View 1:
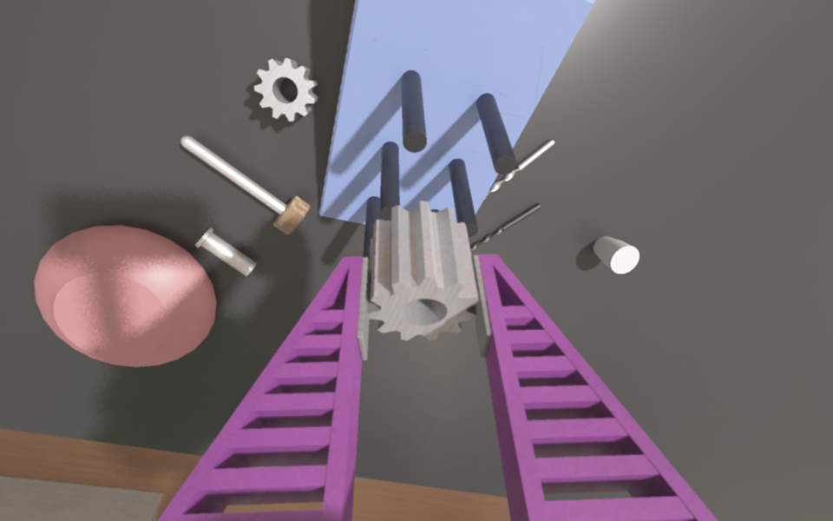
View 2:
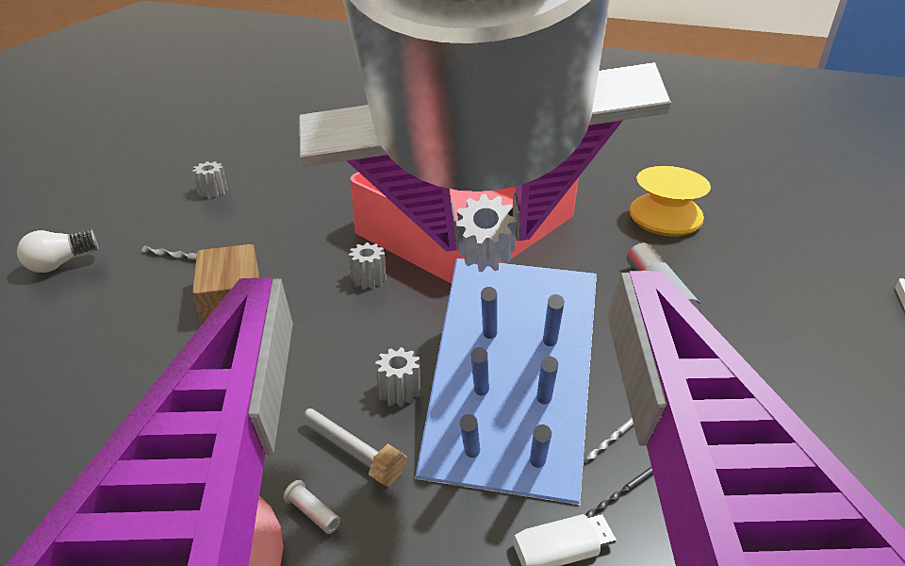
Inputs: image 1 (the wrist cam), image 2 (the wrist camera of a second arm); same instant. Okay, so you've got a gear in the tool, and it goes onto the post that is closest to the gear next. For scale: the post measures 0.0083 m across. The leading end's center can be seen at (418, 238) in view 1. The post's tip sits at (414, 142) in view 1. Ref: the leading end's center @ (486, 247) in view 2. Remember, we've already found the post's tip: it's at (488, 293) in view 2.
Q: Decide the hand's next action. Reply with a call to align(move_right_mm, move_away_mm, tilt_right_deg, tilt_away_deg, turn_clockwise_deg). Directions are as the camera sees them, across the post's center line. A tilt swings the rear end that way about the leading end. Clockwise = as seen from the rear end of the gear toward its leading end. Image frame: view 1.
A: align(0.5, -0.5, 0, 0, 0)
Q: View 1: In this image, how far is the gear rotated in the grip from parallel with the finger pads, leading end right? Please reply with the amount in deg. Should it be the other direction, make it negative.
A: 0
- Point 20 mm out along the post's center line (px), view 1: (417, 178)
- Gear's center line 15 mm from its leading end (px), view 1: (421, 283)
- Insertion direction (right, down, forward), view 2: [0.07, 0.49, 0.87]
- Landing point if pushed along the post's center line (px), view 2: (488, 294)
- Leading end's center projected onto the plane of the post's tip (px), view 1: (413, 143)
